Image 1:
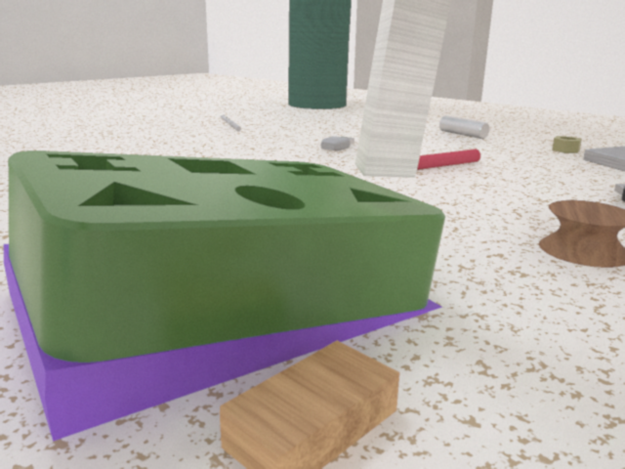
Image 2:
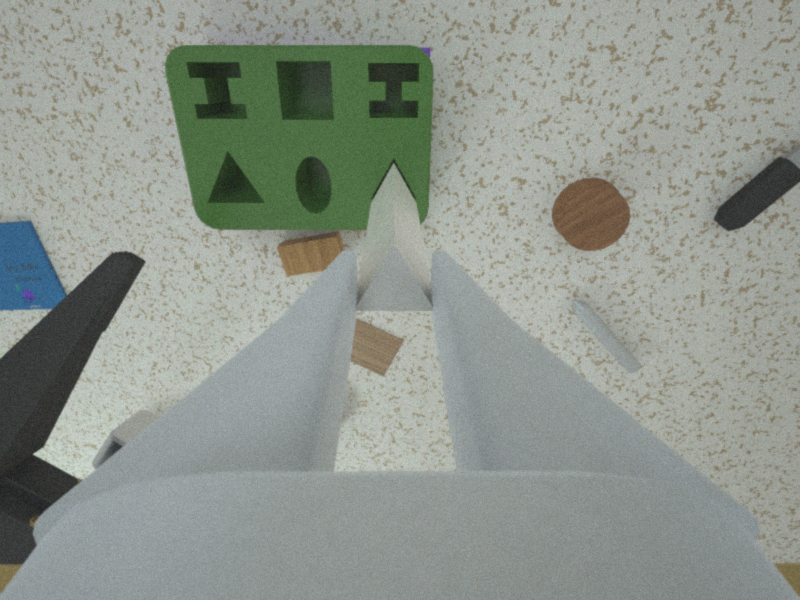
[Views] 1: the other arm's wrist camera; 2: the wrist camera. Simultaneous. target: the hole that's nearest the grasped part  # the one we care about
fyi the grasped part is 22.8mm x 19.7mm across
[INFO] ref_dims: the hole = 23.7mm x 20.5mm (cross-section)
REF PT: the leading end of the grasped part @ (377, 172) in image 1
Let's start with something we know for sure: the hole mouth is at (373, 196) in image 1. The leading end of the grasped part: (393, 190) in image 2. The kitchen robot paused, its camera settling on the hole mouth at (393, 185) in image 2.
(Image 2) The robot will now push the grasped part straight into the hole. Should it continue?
Yes. It's lined up and straight, so guide it straight in.
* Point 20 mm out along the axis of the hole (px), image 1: (383, 139)
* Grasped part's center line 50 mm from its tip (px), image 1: (406, 18)
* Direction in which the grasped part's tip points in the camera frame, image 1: [-0.15, 0.95, 0.27]
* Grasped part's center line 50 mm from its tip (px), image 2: (393, 221)
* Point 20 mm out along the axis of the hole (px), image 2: (393, 195)
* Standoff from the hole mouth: 8.5 mm
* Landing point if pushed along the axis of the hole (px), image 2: (393, 186)
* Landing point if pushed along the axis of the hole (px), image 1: (373, 196)
